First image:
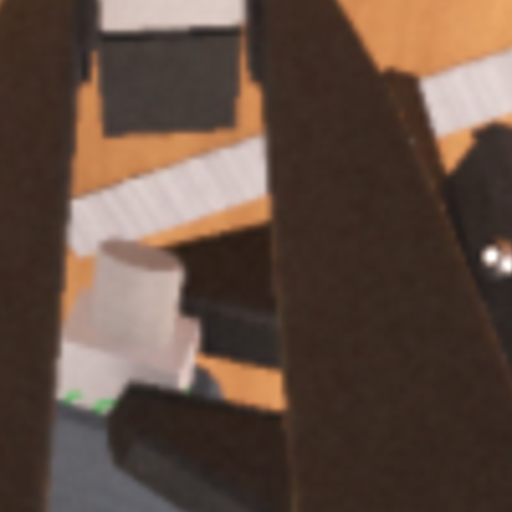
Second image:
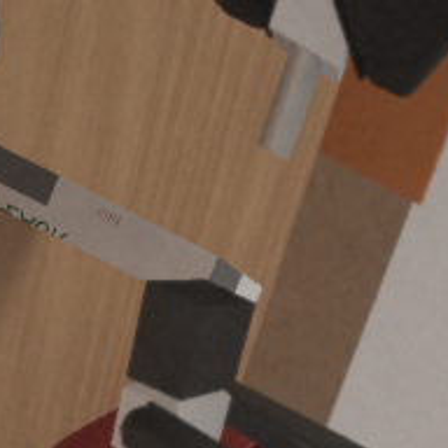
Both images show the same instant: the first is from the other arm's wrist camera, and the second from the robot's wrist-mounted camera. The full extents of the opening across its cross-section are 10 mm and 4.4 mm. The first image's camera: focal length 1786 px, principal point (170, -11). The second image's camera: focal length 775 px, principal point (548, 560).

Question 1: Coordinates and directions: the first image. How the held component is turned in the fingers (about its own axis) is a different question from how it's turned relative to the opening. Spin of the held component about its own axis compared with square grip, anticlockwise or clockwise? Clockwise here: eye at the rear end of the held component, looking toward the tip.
Anticlockwise
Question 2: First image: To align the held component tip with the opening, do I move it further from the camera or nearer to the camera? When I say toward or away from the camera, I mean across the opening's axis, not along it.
Further
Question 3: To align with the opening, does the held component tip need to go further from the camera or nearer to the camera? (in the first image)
Further
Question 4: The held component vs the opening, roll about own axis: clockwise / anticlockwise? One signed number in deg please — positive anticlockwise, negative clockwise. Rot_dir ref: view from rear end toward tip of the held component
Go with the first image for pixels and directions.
22
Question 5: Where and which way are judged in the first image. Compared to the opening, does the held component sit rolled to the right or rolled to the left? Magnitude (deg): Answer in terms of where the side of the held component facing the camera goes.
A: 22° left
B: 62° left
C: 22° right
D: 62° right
A
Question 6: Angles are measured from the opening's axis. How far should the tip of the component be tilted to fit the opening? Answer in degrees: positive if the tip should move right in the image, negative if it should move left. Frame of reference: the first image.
-5°
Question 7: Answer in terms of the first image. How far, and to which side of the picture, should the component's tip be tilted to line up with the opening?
5° to the left
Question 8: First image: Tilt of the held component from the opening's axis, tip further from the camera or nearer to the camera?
Further
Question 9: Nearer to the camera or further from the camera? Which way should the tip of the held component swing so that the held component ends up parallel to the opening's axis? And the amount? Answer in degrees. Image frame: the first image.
3° nearer
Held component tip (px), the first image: (140, 255)
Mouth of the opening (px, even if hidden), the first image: (166, 107)
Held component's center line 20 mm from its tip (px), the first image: (123, 380)
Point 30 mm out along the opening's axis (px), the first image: (162, 300)
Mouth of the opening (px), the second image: (204, 292)
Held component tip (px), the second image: (272, 153)
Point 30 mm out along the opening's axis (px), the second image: (265, 41)
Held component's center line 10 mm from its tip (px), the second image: (301, 71)
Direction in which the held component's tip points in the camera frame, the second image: [-0.45, 0.85, 0.28]
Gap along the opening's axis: 19 mm
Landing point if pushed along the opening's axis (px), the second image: (234, 300)
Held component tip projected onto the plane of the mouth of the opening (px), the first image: (141, 127)
